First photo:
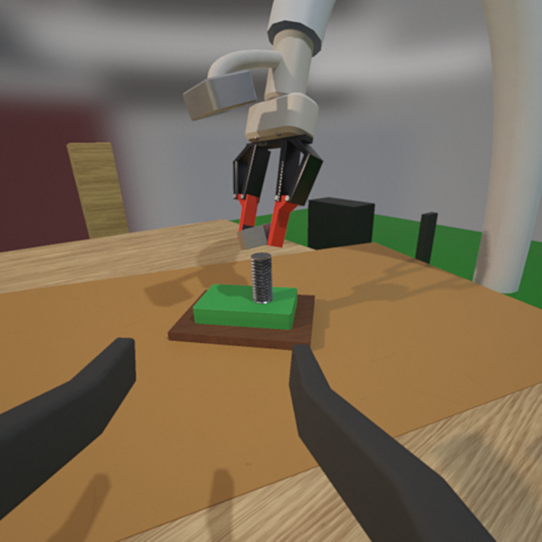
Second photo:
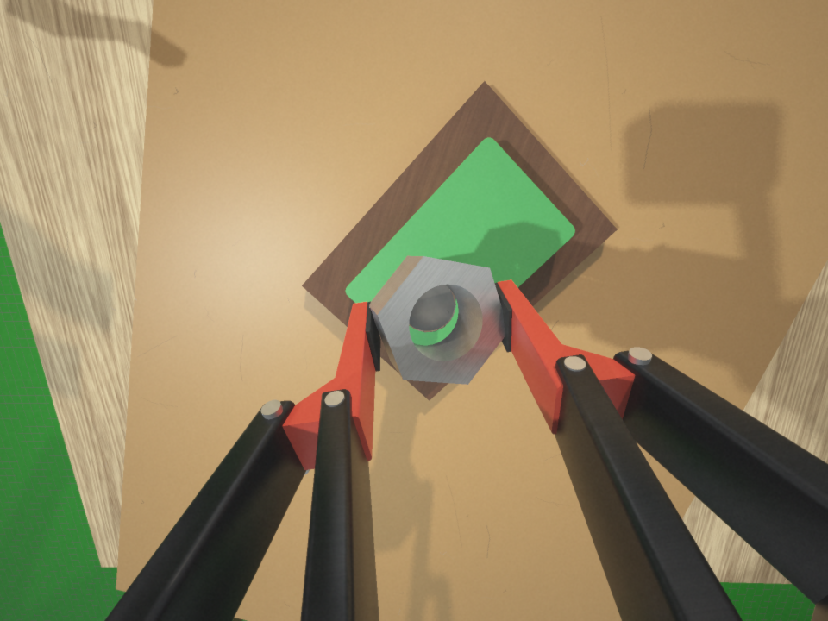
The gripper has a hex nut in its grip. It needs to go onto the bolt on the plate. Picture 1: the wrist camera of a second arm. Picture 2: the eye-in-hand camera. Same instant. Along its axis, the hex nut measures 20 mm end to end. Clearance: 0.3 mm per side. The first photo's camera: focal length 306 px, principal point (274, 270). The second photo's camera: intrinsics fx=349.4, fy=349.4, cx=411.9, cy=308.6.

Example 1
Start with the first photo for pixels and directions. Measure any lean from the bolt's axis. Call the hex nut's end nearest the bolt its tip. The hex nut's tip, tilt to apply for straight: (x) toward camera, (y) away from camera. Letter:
y
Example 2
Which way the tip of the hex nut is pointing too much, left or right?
It points too much to the right.
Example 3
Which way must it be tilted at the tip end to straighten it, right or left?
left
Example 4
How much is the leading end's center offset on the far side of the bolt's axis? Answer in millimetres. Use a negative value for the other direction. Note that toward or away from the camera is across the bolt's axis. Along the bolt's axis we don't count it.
0.1
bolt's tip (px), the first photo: (261, 255)
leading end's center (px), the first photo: (260, 245)
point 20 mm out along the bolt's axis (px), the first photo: (260, 237)
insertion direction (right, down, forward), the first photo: [0.02, 0.93, 0.36]
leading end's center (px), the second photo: (427, 312)
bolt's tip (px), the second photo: (427, 305)
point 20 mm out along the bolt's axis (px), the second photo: (427, 318)
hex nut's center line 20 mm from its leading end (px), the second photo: (446, 323)
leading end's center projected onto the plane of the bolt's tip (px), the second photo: (427, 305)
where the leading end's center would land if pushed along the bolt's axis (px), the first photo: (261, 255)
